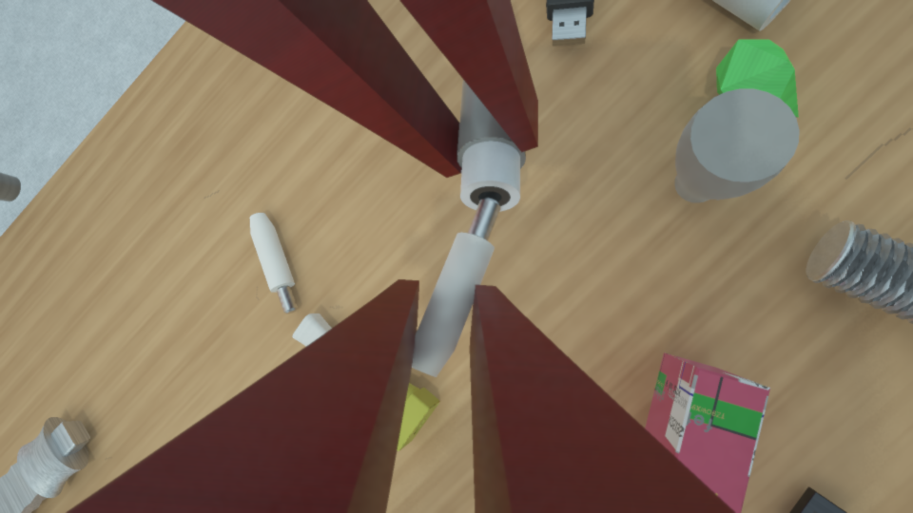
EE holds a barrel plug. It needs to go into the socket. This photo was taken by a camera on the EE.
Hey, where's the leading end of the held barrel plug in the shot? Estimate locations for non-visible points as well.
x=491, y=201
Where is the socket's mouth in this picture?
x=490, y=197
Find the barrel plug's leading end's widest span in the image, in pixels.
16
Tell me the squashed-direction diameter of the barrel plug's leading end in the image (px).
6
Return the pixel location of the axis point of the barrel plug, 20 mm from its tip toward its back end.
x=461, y=275
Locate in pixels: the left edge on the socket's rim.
x=478, y=197
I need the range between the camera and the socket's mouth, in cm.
12.2 cm
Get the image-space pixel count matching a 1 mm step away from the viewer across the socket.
2.0
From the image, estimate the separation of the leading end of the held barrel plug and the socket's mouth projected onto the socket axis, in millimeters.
4.5
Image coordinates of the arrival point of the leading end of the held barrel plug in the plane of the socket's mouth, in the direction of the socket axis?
x=492, y=186
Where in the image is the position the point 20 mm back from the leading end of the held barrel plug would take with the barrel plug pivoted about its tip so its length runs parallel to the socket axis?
x=489, y=277
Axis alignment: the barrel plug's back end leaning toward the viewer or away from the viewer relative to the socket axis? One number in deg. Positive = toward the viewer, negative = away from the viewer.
-9
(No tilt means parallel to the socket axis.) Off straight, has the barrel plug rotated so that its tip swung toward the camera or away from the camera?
Toward the camera
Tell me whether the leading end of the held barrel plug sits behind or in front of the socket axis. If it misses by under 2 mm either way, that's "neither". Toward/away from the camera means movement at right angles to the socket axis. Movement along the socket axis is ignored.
In front
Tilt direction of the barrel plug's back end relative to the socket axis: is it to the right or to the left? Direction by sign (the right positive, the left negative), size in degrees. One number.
-19
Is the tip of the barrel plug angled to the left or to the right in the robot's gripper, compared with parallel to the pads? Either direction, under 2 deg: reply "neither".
Right
